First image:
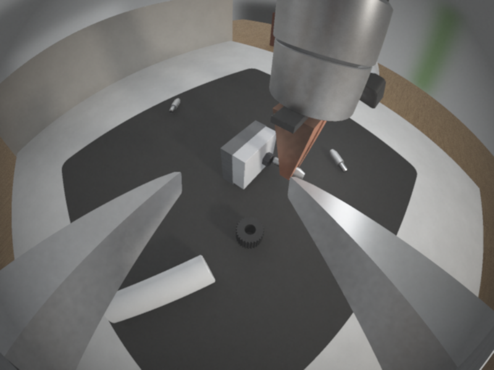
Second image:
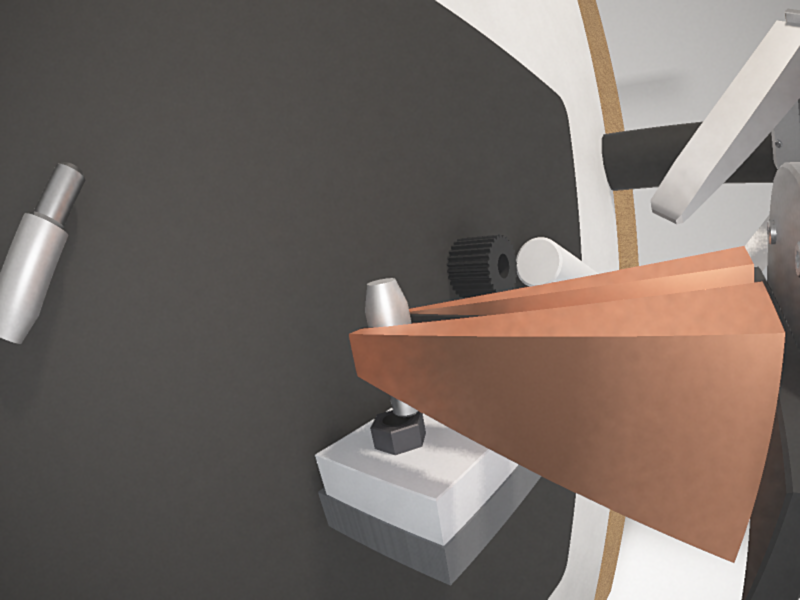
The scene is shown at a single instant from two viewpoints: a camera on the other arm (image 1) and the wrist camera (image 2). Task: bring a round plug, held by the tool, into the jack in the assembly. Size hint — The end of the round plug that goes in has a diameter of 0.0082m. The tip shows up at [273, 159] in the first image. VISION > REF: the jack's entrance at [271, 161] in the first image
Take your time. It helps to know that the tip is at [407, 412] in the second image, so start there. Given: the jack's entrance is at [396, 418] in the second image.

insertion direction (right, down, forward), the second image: [0.16, 0.97, 0.19]

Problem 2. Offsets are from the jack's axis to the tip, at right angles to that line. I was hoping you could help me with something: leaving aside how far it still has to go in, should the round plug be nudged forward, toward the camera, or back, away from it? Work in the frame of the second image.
back

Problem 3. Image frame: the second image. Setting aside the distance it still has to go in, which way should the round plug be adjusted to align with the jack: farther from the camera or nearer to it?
Farther
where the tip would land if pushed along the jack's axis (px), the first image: [271, 158]

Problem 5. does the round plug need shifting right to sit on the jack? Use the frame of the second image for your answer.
no
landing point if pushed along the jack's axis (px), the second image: [408, 421]
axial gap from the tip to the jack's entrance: 3 mm
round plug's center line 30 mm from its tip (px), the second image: [387, 315]

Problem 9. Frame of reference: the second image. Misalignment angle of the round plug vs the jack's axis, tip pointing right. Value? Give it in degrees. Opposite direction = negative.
1
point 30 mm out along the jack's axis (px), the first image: [292, 173]
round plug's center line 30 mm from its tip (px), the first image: [296, 172]
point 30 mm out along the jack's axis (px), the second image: [378, 324]
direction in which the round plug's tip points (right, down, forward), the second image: [0.18, 0.96, 0.21]

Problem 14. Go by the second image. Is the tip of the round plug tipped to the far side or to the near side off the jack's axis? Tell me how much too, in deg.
far side, 1°
